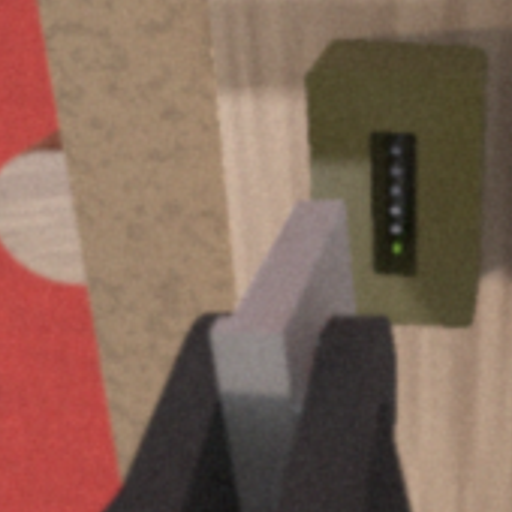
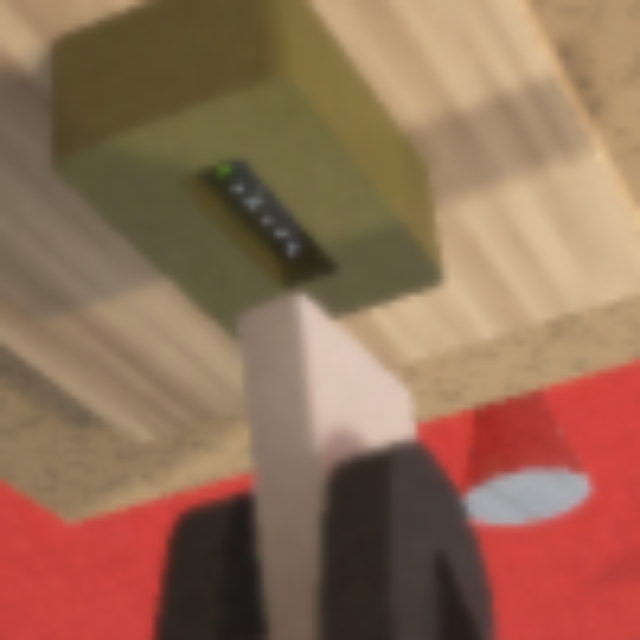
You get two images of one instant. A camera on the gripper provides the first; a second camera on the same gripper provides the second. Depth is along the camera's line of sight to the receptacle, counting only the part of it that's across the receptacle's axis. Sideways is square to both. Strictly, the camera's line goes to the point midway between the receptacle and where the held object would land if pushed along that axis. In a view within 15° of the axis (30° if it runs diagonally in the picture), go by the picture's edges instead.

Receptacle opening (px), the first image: [394, 206]
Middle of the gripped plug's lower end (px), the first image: [328, 277]
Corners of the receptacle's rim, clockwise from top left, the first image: [369, 130], [417, 133], [417, 277], [372, 274]
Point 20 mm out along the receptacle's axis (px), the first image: [362, 296]
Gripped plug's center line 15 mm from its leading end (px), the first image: [293, 360]
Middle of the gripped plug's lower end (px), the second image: [327, 353]
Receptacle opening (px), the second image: [262, 227]
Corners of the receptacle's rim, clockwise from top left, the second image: [174, 180], [240, 156], [341, 270], [281, 290]
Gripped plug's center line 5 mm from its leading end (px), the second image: [335, 416]
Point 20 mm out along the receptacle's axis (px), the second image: [287, 464]
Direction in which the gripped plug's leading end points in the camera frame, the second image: [-0.12, -0.88, 0.46]
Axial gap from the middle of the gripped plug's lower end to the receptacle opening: 13 mm
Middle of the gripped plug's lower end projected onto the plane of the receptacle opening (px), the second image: [308, 195]
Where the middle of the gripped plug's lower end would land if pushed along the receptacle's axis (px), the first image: [353, 219]
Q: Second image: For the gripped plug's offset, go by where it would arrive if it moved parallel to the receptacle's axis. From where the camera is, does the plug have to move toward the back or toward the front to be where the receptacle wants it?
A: back
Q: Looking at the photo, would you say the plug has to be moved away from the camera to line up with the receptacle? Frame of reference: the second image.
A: Yes
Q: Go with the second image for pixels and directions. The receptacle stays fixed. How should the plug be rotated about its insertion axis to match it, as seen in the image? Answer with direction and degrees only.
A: clockwise 3 degrees
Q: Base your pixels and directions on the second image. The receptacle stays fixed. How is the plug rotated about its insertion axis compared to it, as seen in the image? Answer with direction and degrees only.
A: counterclockwise 3 degrees
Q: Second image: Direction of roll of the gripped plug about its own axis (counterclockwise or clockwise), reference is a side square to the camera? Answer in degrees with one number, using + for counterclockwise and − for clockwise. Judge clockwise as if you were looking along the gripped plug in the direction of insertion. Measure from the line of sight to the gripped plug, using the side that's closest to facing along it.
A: 23
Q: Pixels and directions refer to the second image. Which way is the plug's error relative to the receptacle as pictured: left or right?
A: Right
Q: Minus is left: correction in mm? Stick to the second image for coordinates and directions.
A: -4 mm
